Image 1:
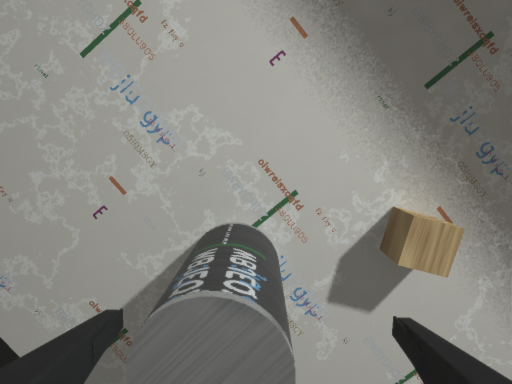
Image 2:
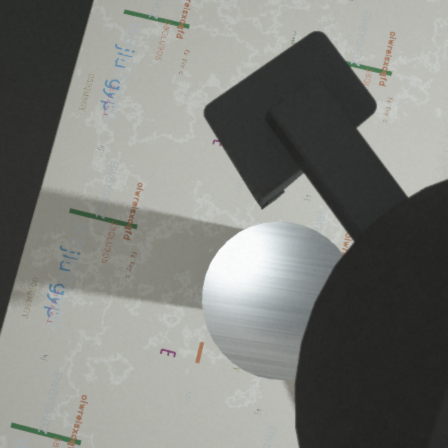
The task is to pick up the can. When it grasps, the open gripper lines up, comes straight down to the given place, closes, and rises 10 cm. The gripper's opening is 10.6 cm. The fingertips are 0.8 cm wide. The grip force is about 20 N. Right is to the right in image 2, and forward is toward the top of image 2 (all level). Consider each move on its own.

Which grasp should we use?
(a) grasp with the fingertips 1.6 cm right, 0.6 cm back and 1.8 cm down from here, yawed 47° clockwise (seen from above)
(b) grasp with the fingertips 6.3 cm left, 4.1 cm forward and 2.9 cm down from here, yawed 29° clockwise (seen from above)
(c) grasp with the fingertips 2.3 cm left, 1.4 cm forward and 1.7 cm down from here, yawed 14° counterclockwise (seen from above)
(c)
